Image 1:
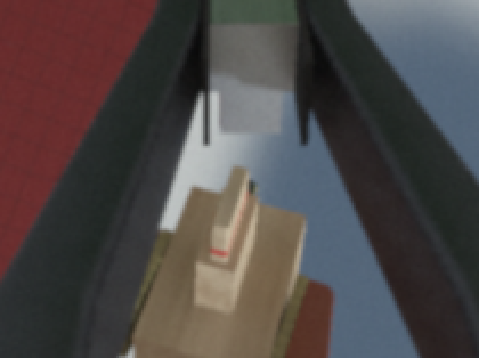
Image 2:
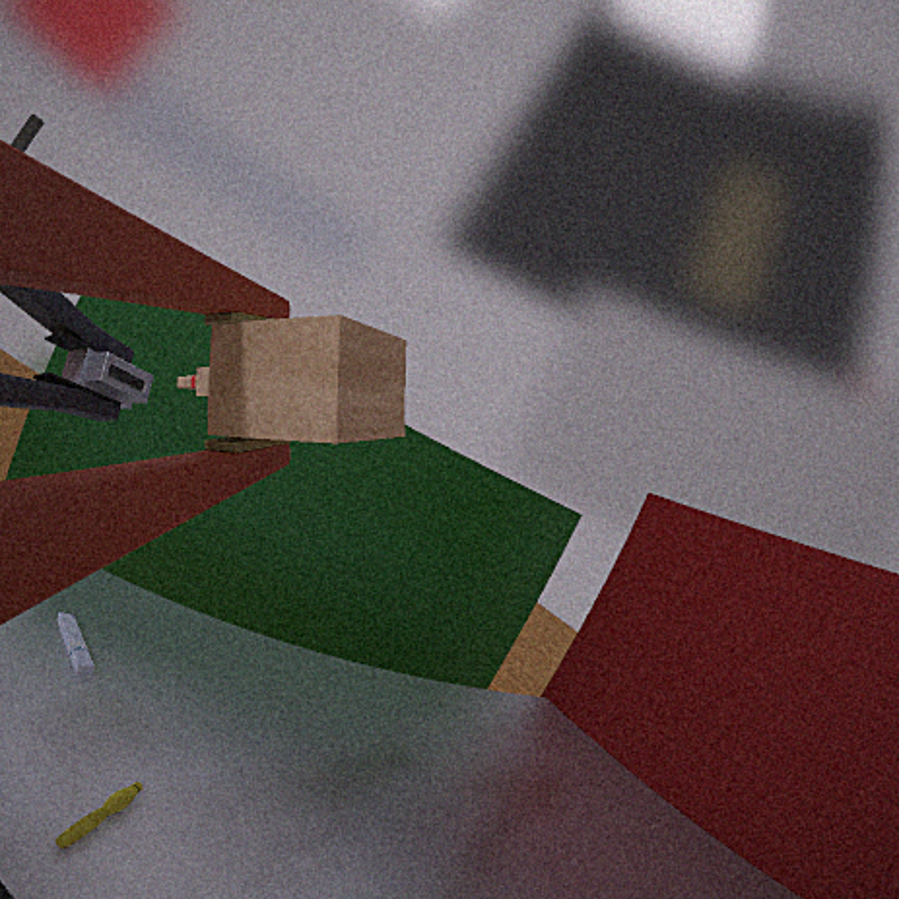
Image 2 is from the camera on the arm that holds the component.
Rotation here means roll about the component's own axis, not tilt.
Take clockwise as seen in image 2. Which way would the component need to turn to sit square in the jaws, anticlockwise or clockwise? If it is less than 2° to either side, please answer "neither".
anticlockwise

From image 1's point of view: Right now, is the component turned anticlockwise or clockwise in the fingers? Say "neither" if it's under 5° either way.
neither

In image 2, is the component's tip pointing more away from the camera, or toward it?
away

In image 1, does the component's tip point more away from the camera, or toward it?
toward
